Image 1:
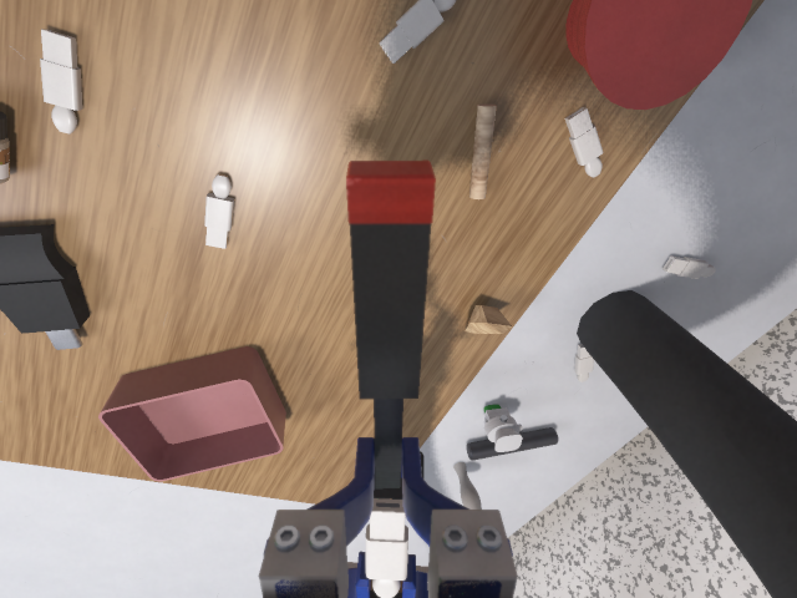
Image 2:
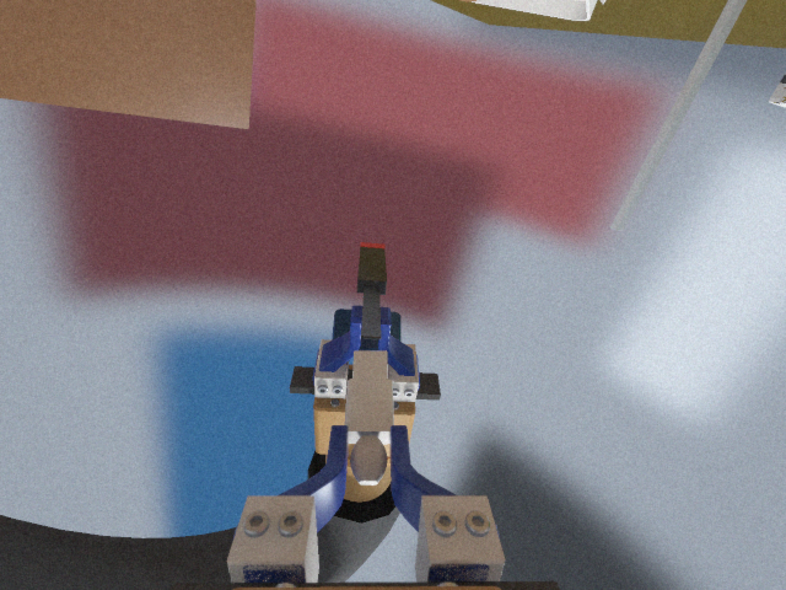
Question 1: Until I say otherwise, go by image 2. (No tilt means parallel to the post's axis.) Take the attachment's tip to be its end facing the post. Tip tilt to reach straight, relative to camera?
15° away from the camera.
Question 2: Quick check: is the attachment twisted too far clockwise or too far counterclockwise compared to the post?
counterclockwise
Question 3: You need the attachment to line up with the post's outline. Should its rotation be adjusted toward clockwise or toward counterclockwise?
It should be adjusted toward clockwise.
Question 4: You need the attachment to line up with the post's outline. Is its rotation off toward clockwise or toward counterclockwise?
It's off toward counterclockwise.
